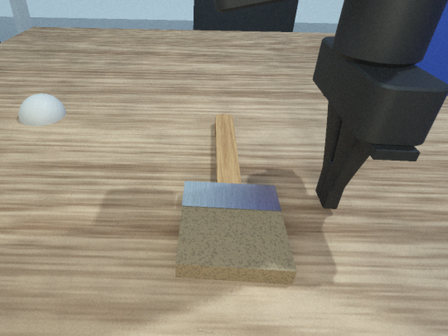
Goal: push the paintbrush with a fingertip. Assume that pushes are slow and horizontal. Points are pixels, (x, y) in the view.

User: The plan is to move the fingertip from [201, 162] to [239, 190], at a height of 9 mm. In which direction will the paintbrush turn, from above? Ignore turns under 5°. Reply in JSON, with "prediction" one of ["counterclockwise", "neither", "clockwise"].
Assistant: {"prediction": "clockwise"}
